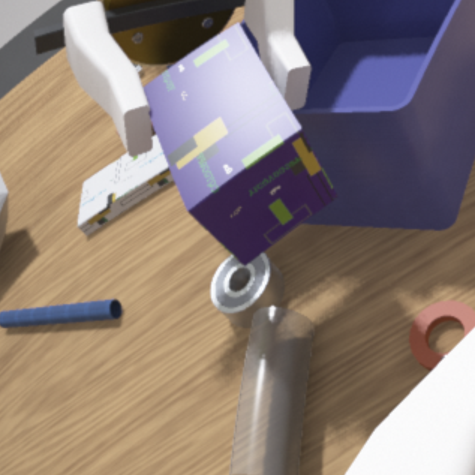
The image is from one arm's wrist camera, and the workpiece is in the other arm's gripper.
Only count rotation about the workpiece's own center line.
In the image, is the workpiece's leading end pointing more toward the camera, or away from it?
Toward

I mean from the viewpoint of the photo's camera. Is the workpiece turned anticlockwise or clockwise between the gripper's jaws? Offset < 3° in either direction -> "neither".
Anticlockwise
